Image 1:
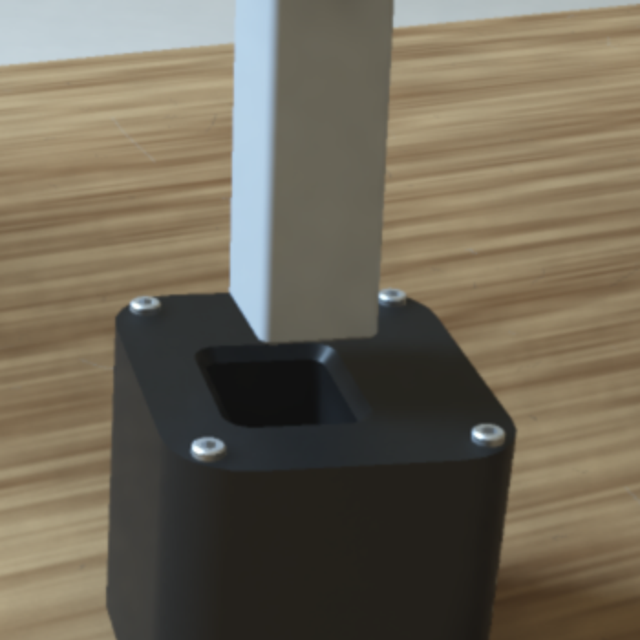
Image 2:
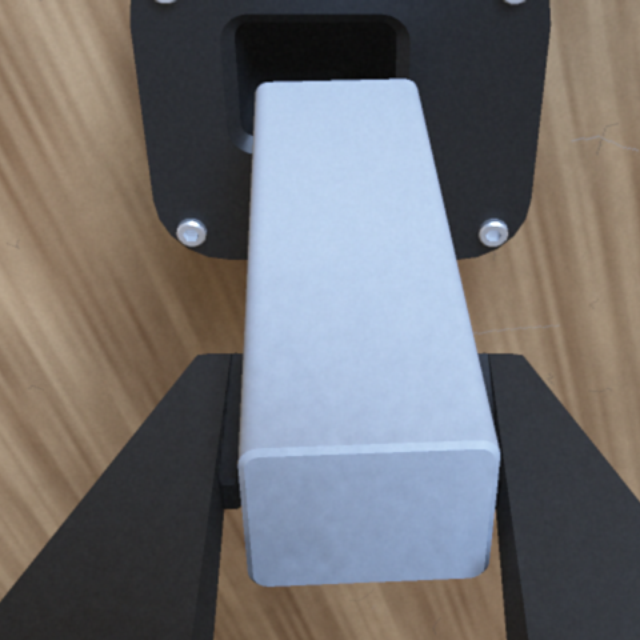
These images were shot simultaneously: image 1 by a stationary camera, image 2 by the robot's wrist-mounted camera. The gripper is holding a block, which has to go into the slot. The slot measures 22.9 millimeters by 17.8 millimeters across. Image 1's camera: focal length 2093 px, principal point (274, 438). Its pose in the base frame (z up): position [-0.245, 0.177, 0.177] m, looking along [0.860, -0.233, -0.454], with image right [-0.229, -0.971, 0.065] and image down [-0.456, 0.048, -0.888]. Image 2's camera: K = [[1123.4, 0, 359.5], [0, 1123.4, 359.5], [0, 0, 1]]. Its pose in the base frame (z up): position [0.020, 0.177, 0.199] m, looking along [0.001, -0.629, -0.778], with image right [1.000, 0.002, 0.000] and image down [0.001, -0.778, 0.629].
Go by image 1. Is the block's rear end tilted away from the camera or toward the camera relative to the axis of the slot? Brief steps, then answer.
If it were straight, the block would be seen about 66° from end-on
It's seen about 69° from end-on
Its rear end leans 69 - 66 = 3° away from the camera, so its tip points toward the camera
Answer: Away
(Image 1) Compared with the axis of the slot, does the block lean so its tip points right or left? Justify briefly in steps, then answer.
Tip at (301, 314)
30 mm back along its center line: (309, 108)
If it were straight, that would be at (317, 111)
The difference has a component of 8.6 px left
At about 7.37 px/mm, that's 8.6 / 7.37 = 1.2 mm
Its rear end leans asin(1.2 / 30) = 2° that way, so its tip points right
Answer: Right
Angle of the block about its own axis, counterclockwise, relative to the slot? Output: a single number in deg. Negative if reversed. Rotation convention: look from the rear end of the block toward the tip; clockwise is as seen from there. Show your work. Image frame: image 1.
Across its tip, its midline runs from (247, 317) to (355, 311)
Matched to the slot, that would run from (247, 317) to (355, 311)
So it's rolled about 0°
Answer: 0
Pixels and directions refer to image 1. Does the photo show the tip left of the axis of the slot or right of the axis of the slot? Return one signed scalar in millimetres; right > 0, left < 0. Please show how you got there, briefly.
Tip at (301, 314), slot at (281, 383)
Gap along the axis ≈ 9.2 mm
Pushed straight in, it lands at (297, 373)
Its miss has a component of 14.8 px right
Scale that way ≈ 6.99 px/mm
Offset = 14.8 / 6.99 = 2.1 mm
Answer: 2.1
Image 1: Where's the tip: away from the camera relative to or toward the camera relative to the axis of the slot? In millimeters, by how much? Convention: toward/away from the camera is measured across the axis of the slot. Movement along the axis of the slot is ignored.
Away, 3.8 mm
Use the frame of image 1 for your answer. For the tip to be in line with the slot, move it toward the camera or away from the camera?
Toward
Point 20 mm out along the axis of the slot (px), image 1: (291, 252)
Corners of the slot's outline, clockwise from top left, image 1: (204, 352), (322, 347), (363, 416), (237, 422)
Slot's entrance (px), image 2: (316, 86)
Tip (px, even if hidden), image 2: (337, 136)
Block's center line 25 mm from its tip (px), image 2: (345, 229)
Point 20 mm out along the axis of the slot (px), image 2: (311, 154)
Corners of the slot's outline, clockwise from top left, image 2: (232, 26), (397, 27), (394, 142), (240, 142)
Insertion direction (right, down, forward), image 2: [0.00, -0.63, 0.78]
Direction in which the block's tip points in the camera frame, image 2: [-0.05, -0.61, 0.79]
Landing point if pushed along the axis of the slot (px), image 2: (338, 106)
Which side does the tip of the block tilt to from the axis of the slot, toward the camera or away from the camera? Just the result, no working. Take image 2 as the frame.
Away
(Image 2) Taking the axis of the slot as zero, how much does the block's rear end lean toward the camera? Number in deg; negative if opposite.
2
